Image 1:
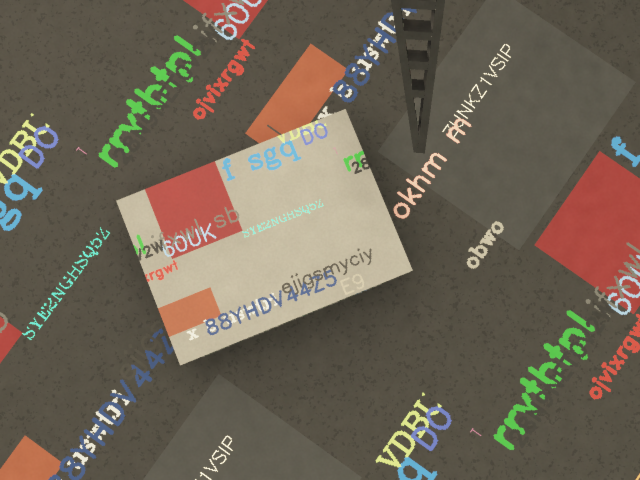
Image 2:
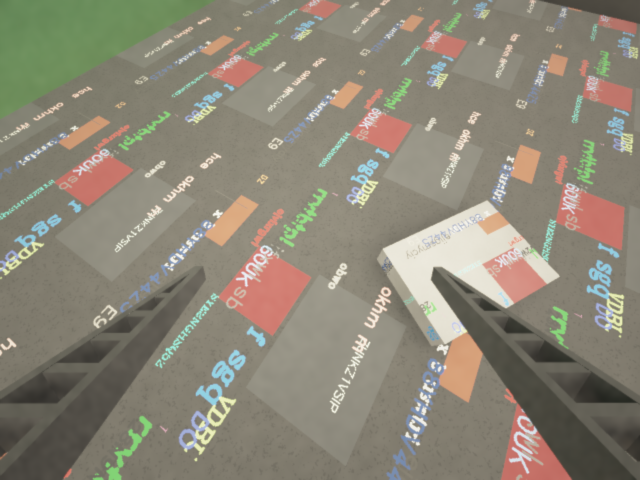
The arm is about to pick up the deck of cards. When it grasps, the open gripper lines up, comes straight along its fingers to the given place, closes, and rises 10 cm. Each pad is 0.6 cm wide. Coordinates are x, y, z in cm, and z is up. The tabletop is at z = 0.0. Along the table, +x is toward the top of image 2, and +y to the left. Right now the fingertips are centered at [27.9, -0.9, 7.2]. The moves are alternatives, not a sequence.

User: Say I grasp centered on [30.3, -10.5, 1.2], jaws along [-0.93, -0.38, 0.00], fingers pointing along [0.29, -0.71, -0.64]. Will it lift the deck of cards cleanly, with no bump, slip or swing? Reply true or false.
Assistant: true

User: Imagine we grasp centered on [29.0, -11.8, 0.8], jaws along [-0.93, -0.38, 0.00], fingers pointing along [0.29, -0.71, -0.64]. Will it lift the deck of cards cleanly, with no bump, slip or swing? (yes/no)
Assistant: no

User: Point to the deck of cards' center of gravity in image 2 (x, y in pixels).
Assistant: [461, 267]
